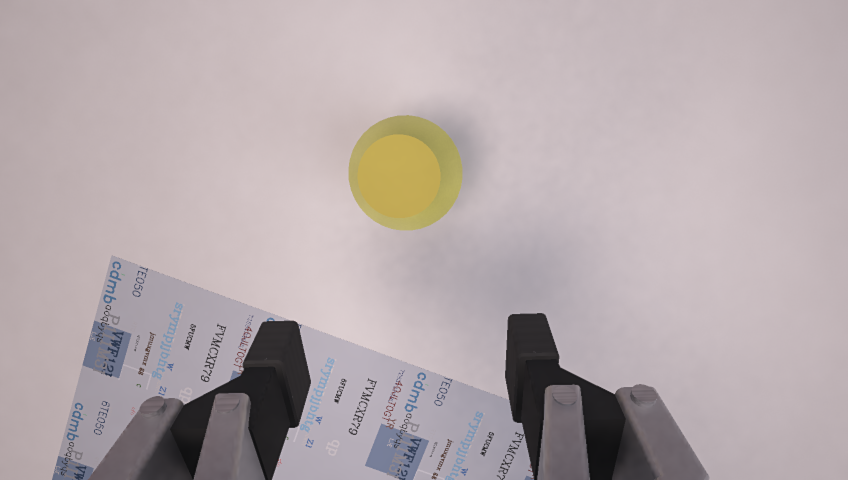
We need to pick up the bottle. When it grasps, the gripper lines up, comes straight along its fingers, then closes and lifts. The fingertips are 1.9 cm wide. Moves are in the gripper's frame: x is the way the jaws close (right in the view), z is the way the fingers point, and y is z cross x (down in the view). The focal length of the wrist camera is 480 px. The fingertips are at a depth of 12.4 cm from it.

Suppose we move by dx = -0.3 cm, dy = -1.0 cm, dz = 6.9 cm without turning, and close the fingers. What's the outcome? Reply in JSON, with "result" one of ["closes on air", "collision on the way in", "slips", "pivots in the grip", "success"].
{"result": "success"}

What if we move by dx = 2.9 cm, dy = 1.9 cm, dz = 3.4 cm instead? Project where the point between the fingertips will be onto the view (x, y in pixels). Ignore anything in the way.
(499, 320)

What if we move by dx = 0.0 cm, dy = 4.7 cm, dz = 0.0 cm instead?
(415, 466)

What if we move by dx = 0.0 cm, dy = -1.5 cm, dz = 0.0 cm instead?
(401, 303)
